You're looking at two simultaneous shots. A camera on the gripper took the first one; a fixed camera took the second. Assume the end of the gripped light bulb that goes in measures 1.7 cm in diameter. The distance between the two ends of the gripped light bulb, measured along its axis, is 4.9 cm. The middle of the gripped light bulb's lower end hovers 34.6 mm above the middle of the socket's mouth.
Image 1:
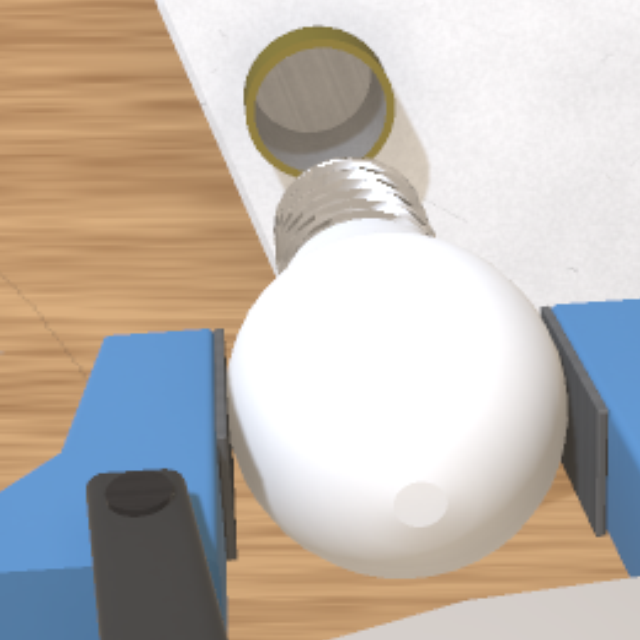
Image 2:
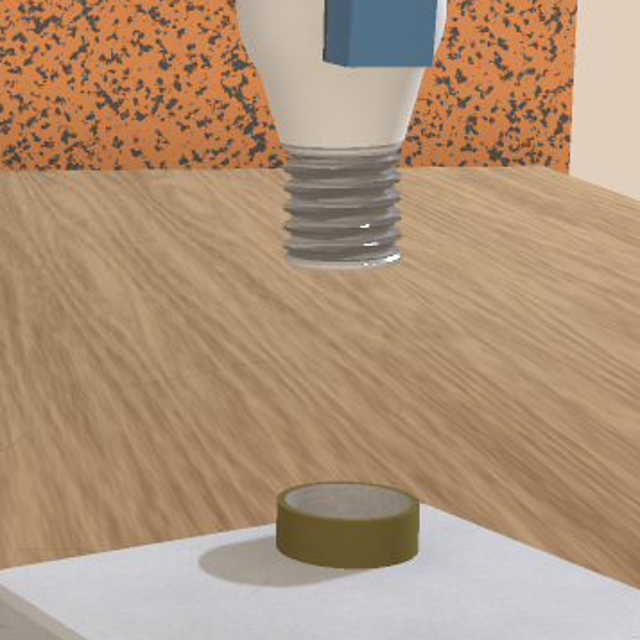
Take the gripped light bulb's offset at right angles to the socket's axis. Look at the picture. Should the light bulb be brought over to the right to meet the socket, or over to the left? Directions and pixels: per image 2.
right
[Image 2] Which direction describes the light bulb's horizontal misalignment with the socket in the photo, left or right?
Left
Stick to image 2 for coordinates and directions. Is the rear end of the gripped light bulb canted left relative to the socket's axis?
Yes
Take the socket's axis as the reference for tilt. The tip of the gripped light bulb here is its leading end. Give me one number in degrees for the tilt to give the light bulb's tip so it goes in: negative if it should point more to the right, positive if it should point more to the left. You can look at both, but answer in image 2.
+1.7°
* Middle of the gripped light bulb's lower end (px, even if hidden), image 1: (347, 223)
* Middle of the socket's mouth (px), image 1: (320, 111)
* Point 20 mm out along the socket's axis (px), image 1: (334, 162)
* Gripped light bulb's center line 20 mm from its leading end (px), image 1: (370, 312)
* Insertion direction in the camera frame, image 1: [0.00, -0.30, 0.95]
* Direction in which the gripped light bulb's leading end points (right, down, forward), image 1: [-0.01, -0.33, 0.94]
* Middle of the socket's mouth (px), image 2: (348, 500)
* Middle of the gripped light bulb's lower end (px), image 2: (342, 261)
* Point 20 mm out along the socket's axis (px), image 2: (351, 363)
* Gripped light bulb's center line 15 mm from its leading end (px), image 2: (341, 154)
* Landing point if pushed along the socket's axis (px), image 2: (336, 501)
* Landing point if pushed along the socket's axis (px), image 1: (320, 123)
